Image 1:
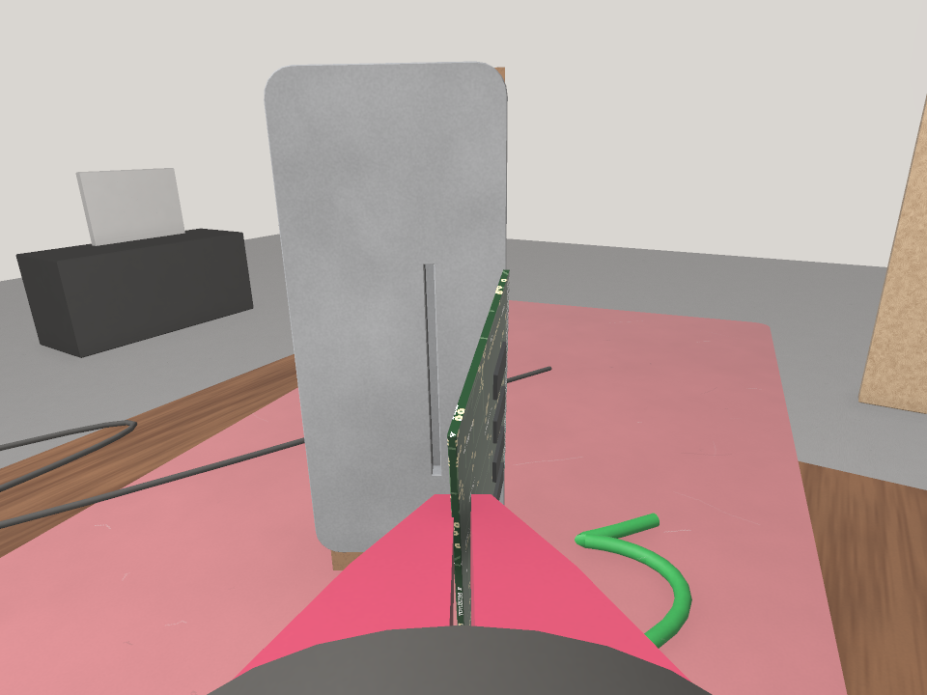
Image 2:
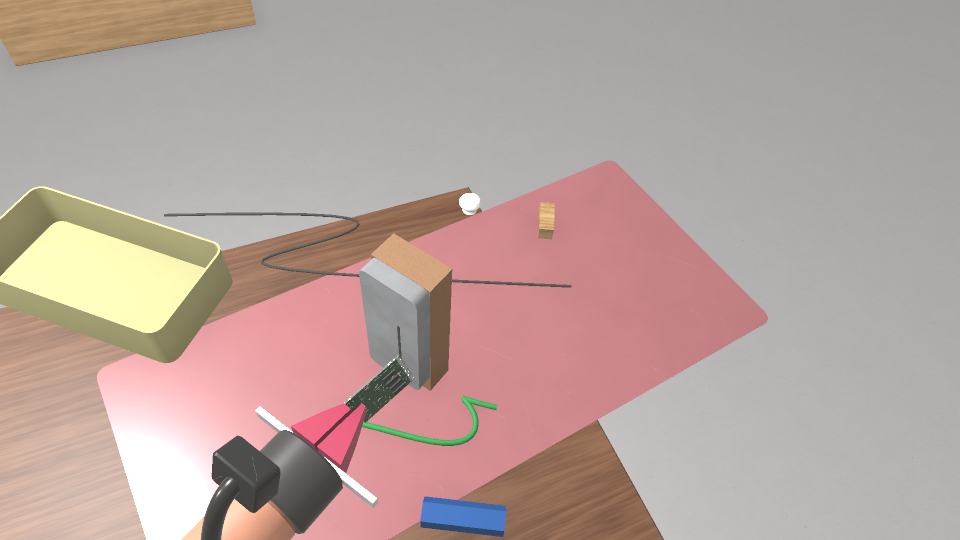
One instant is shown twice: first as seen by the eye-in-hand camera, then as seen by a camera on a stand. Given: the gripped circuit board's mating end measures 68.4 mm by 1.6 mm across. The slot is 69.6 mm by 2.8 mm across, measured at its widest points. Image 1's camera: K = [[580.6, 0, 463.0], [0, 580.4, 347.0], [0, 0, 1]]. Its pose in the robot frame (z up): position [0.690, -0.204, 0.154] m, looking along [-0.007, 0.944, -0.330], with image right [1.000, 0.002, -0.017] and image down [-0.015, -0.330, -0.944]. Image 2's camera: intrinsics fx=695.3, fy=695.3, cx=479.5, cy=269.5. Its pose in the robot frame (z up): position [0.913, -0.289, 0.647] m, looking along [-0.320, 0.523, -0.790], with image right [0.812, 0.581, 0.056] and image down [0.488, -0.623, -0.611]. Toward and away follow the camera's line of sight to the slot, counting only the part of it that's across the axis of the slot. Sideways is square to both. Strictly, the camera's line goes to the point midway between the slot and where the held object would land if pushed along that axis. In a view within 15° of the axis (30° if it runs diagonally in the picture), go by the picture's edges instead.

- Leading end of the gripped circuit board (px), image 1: (504, 379)
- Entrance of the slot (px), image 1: (432, 376)
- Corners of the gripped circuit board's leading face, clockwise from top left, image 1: (503, 273), (509, 274), (505, 462), (500, 462)
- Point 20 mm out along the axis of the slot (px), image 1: (429, 404)
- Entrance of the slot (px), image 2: (399, 346)
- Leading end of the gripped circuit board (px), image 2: (406, 367)
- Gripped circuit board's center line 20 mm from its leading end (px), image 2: (390, 382)
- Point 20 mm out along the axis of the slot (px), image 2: (385, 361)
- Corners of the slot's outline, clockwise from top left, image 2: (397, 325), (399, 327), (402, 366), (399, 364)
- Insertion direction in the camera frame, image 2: [0.58, -0.62, 0.52]
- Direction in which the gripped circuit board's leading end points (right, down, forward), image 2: [0.73, -0.64, 0.22]
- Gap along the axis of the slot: 14.8 mm
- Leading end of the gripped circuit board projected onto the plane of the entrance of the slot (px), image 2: (417, 355)
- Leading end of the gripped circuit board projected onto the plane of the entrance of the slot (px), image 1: (501, 360)
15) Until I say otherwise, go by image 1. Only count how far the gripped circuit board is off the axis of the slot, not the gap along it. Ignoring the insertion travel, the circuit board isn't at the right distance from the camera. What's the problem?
It's too close to the camera.
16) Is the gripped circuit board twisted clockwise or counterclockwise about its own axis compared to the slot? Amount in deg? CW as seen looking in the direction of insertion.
Clockwise, 1°
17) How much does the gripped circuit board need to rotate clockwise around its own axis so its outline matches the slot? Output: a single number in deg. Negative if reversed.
-1
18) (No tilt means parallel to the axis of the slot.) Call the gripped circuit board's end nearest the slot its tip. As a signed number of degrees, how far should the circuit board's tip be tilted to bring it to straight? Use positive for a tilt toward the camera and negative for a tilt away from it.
-15°
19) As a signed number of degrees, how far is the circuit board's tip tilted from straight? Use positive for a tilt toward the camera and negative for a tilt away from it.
+15°
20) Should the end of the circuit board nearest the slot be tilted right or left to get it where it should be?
left
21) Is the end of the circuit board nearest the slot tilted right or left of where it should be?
right
